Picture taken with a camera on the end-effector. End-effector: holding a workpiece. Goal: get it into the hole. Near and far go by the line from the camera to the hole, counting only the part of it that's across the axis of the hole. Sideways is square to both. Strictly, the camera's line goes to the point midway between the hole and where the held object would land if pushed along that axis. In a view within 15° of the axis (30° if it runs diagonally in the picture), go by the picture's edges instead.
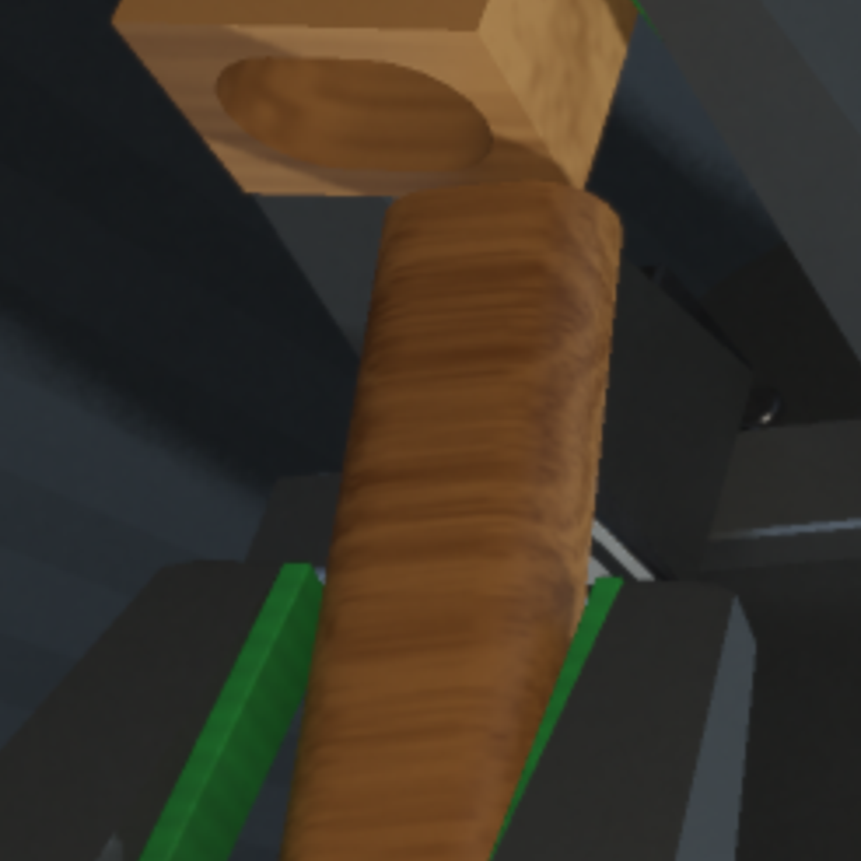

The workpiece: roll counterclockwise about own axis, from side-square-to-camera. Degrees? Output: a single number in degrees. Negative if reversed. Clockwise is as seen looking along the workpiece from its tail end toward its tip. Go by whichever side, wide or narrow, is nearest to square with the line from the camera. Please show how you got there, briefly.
Across its tip, its midline runs from (390, 237) to (616, 218)
Square to the camera, that would run from (381, 209) to (621, 245)
So it's rolled about 24° counterclockwise
Answer: 24
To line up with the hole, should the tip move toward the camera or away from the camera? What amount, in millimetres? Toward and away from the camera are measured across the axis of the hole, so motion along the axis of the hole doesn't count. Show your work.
Tip at (503, 227), hole at (356, 116)
Gap along the axis ≈ 2.7 mm
Pushed straight in, it lands at (514, 196)
Its miss has a component of 24.4 px away from the camera
Scale that way ≈ 8.06 px/mm
Offset = 24.4 / 8.06 = 3.0 mm
Answer: Toward, 3.0 mm
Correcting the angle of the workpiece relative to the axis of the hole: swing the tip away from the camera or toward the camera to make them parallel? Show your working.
If it were straight, the workpiece would be seen about 58° from end-on
It's seen about 54° from end-on
Its tail end leans 58 - 54 = 4° toward the camera, so its tip points away from the camera
Answer: Toward
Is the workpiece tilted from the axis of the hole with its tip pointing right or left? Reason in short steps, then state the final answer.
Tip at (503, 227)
30 mm back along its center line: (453, 612)
If it were straight, that would be at (375, 616)
The difference has a component of 70.5 px right
At about 17.63 px/mm, that's 70.5 / 17.63 = 4.0 mm
Its tail end leans asin(4.0 / 30) = 8° that way, so its tip points left
Answer: Left
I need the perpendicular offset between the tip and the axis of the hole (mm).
11.1 mm
